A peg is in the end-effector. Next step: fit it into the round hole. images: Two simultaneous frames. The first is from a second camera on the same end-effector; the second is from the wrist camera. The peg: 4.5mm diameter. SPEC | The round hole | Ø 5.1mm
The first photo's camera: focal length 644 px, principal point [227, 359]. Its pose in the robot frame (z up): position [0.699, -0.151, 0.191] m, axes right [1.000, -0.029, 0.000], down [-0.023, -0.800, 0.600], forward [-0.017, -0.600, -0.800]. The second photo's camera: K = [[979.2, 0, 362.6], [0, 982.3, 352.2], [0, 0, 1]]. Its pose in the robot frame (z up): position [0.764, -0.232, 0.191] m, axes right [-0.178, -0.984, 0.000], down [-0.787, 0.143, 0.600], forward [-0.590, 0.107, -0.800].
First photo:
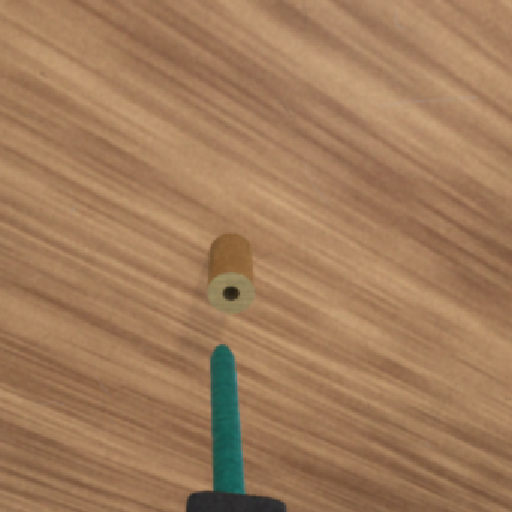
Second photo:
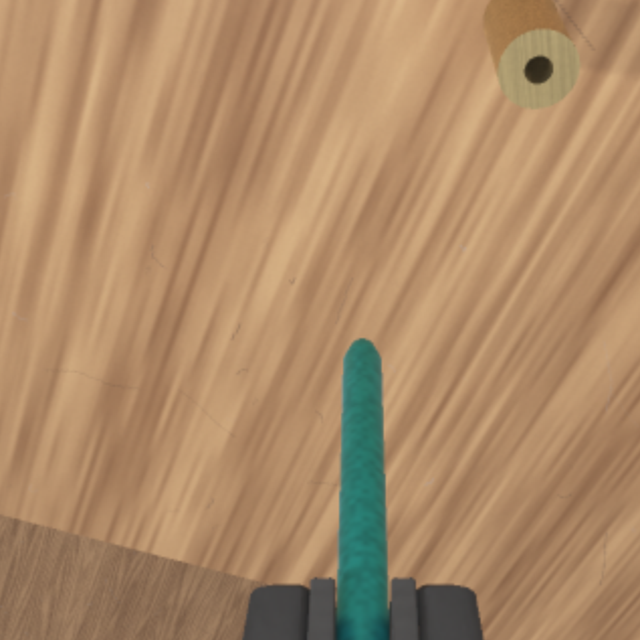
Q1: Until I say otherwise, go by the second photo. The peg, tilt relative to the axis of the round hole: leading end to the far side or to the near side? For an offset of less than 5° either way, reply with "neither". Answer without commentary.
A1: neither
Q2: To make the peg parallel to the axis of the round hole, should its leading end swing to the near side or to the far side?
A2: near side
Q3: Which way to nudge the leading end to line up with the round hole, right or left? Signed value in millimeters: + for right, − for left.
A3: 31
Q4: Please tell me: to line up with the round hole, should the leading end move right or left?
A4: right
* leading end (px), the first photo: [221, 350]
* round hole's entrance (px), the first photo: [230, 293]
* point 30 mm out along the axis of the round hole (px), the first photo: [231, 353]
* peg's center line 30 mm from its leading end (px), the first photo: [228, 475]
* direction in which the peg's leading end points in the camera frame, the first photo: [-0.04, -0.61, 0.80]
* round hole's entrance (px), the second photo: [538, 70]
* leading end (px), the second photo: [362, 348]
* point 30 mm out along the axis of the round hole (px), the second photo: [567, 144]
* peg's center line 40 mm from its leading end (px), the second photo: [362, 614]
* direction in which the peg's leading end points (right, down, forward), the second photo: [0.00, -0.57, 0.82]
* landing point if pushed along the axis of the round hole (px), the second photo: [362, 106]
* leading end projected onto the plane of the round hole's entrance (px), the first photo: [223, 193]
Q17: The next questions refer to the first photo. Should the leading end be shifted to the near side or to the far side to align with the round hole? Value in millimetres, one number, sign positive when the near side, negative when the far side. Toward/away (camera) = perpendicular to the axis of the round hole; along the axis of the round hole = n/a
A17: -31
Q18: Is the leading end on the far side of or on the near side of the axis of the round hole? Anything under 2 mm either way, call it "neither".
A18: near side
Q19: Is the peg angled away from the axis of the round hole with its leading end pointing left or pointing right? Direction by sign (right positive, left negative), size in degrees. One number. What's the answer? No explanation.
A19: -2.1
